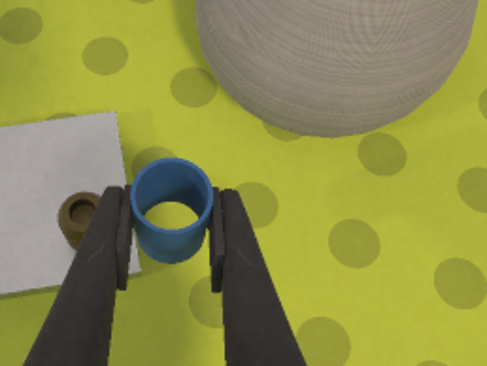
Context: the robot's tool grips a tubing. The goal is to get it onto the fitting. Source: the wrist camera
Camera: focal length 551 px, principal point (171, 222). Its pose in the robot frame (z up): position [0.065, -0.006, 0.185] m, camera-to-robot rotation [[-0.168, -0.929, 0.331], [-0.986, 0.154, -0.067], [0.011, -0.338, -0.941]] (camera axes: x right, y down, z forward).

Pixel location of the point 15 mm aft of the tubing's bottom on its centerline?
(171, 211)

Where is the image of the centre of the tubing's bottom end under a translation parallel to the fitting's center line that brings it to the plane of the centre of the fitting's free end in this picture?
(170, 244)

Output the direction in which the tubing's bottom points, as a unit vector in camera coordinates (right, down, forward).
[-0.01, 0.34, 0.94]

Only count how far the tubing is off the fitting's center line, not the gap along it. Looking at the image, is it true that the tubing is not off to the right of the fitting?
No

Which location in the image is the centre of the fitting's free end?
(82, 211)

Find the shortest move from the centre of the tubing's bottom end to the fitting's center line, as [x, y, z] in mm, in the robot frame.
[14.9, 25.1, 0.0]

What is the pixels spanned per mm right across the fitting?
3.3

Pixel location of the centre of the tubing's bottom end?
(170, 230)

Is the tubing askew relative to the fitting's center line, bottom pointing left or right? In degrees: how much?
0°

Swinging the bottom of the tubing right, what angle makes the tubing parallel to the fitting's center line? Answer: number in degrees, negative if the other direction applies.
0

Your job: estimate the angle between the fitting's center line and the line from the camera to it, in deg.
22

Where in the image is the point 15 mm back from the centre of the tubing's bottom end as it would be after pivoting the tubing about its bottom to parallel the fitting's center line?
(171, 211)

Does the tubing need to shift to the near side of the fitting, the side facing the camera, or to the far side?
far

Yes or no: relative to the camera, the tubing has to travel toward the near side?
No

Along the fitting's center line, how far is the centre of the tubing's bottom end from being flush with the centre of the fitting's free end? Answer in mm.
12.9 mm

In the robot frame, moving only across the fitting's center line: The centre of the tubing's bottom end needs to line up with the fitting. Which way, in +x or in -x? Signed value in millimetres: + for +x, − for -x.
14.9

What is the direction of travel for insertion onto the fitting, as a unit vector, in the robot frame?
[0.00, 0.00, -1.00]

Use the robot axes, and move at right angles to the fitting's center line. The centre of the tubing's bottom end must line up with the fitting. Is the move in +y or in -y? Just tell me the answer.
+y
